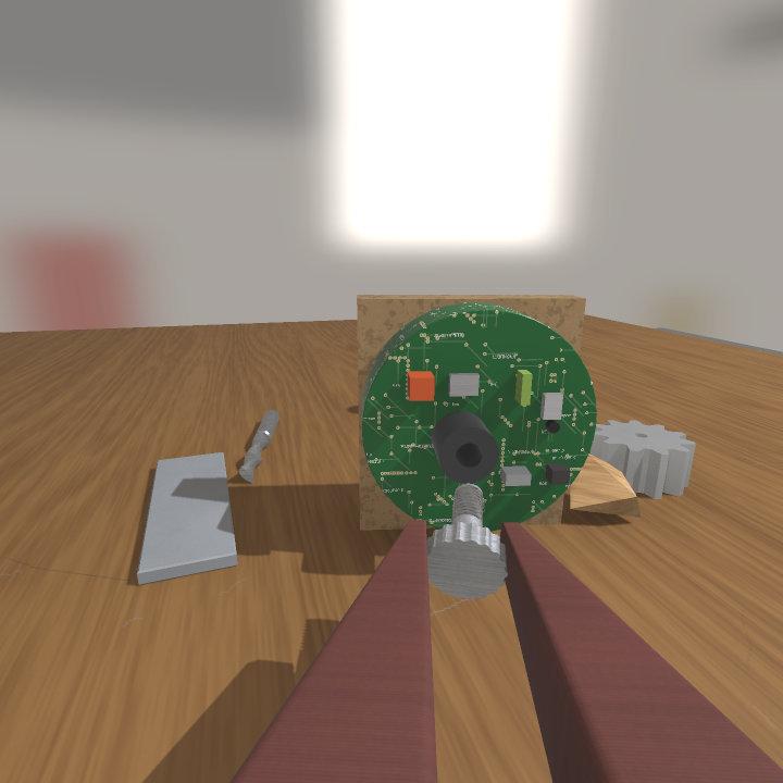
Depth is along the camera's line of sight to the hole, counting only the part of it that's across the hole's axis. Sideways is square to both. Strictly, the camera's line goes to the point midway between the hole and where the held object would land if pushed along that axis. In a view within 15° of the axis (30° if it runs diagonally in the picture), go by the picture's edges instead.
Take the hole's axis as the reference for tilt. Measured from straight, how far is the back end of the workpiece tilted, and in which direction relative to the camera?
5.5°, away from the camera
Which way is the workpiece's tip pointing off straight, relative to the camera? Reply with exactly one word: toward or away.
toward
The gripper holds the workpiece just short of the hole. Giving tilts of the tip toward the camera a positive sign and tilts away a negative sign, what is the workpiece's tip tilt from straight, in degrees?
+5.5°
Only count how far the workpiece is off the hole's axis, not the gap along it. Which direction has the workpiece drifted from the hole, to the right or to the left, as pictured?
It has drifted to the left.
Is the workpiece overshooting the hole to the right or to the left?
left
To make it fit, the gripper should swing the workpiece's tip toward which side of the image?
Left
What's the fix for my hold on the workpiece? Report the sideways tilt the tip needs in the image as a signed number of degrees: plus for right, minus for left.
-17.3°
